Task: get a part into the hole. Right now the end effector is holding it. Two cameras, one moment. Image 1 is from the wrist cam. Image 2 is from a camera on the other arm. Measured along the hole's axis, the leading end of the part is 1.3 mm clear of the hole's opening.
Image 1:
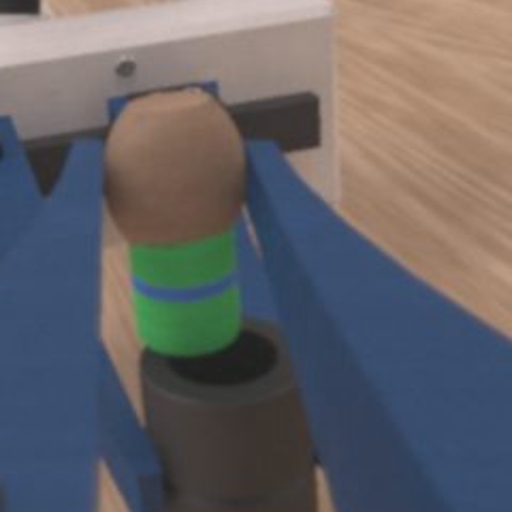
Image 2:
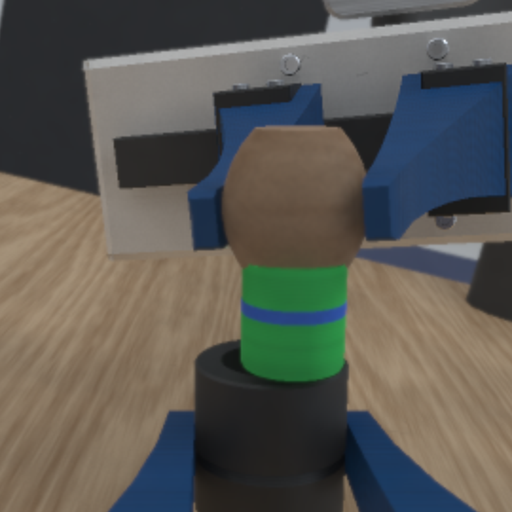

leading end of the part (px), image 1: (188, 329)
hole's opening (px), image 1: (222, 355)
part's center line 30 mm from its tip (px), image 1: (169, 113)
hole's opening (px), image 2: (271, 359)
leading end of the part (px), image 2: (292, 364)
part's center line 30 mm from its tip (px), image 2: (297, 141)
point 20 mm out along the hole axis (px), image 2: (273, 221)
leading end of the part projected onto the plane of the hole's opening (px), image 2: (291, 373)
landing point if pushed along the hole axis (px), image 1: (189, 338)

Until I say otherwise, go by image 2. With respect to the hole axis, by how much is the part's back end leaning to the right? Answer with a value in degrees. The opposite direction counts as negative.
0.0

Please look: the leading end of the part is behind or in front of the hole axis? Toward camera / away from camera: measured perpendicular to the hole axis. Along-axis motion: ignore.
in front

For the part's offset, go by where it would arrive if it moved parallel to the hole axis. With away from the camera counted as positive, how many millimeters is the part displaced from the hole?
-5.6 mm
